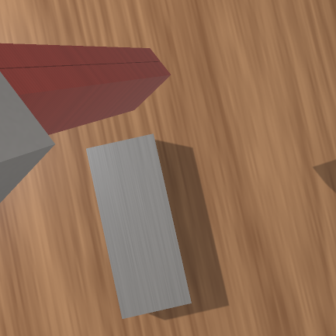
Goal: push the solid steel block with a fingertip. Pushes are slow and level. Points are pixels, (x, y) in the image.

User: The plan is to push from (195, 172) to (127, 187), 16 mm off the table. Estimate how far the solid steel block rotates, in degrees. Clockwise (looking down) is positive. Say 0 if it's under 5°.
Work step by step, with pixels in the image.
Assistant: In the image, it goes mostly left.
The center of mass is at (139, 222).
The push's line passes above the center of mass.
Pushing left, above the center of mass, turns it counterclockwise.
Answer: -34
